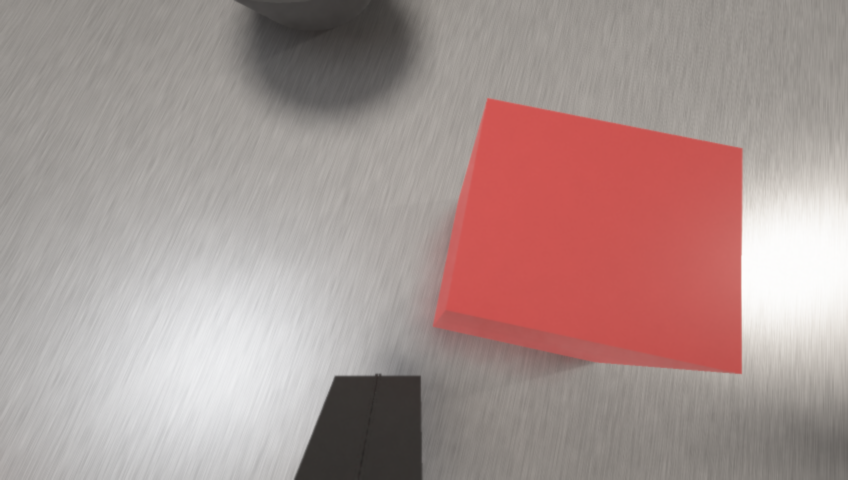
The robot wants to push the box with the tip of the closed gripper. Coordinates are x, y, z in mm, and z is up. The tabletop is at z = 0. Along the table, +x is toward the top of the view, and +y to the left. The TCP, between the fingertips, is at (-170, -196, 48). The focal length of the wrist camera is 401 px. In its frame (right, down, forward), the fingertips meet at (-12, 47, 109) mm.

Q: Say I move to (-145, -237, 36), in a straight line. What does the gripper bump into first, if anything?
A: The box

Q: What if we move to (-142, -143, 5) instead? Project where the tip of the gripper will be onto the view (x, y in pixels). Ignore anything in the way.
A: (254, 317)

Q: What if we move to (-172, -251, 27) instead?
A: (554, 407)
